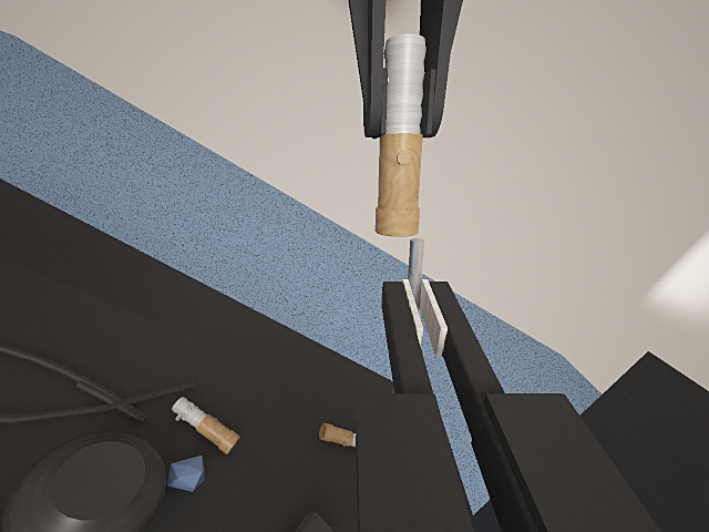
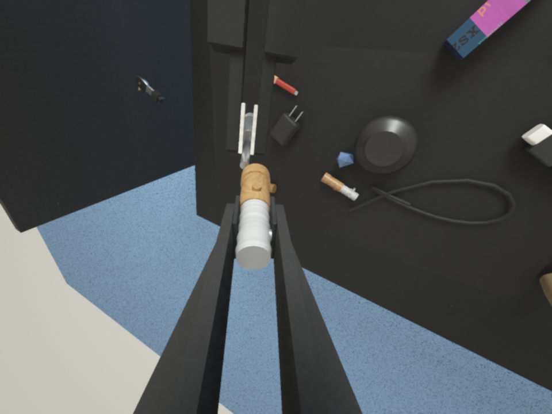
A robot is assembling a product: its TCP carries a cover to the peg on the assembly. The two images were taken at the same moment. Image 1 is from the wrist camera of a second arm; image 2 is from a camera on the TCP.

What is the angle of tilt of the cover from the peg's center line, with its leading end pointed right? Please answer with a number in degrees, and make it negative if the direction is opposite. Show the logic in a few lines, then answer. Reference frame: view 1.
Leading end at [396, 232]
50 mm back along its center line: [403, 85]
If it were straight, that would be at [403, 85]
The difference has a component of 0.0 px left
At about 3.03 px/mm, that's 0.0 / 3.03 = 0.0 mm
Its rear end leans asin(0.0 / 50) = 0° that way
=> 0
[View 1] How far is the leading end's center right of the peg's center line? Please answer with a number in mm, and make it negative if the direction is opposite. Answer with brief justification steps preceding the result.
Leading end at [396, 232], peg at [417, 240]
Gap along the axis ≈ 1.8 mm
Pushed straight on, it lands at [396, 236]
Its miss has a component of 21.1 px left
Scale that way ≈ 2.7 px/mm
Offset = 21.1 / 2.7 = 7.8 mm
=> -7.8
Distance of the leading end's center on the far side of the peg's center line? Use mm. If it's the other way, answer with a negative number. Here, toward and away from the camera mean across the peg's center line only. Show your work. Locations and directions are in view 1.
View 1: leading end at [396, 232], peg at [417, 240]
View 2: leading end at [255, 176], peg at [244, 165]
Let g be the gap along the axis, d the offset away from view 1's camera, and s the offset to the right in view 1
s ≈ -7.8 mm
In view 1 it looks 2.5 mm out along the axis: 0.98 g + 0.22 d + 0.01 s = 2.5
In view 2 it looks 5.2 mm out along the axis: 0.43 g + 0.9 d - 0.12 s = 5.2
Solving: g = 1.8 mm, d = 3.9 mm
=> 3.9
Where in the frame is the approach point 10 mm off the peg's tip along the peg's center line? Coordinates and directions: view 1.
[419, 212]
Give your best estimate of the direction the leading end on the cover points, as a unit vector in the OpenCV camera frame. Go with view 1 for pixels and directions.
[0.00, 0.95, 0.30]
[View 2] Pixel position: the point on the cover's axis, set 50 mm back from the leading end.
[254, 234]
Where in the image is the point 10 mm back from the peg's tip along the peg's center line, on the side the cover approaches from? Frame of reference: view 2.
[243, 173]
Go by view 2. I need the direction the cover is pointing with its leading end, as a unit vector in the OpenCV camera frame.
[-0.06, -0.58, 0.81]
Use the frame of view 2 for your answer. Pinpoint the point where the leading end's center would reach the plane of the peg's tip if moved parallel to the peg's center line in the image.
[255, 174]
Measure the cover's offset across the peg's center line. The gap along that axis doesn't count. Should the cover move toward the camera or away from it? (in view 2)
toward
